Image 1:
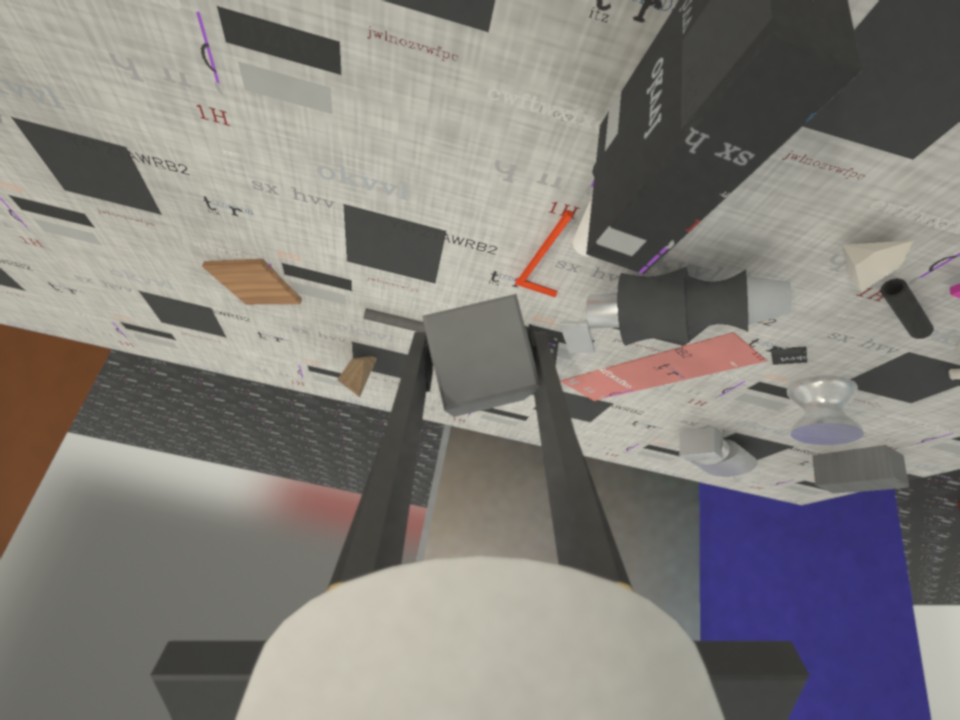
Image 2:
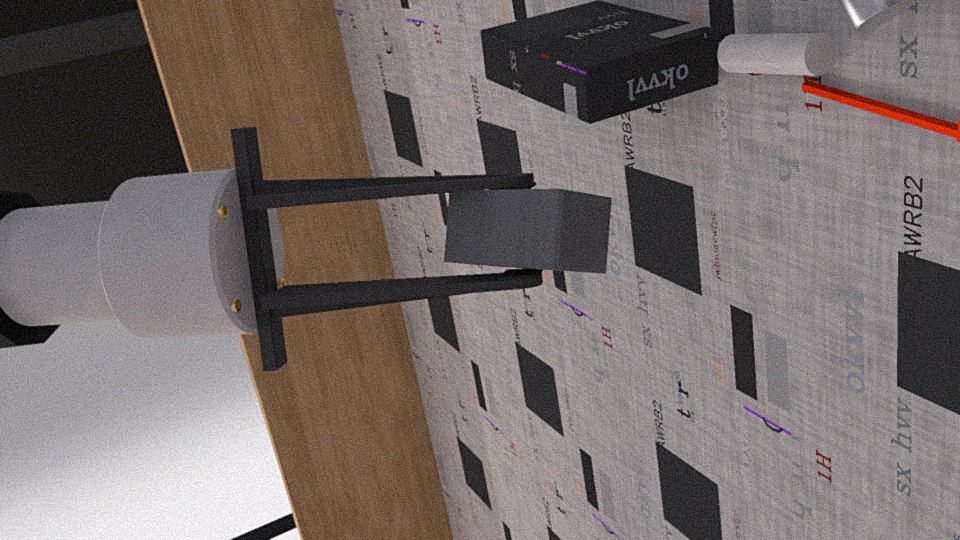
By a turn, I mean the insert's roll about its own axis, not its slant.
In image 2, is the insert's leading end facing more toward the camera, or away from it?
toward
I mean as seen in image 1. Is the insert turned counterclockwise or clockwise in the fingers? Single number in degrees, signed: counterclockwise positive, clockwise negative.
14
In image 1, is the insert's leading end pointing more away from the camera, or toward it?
away
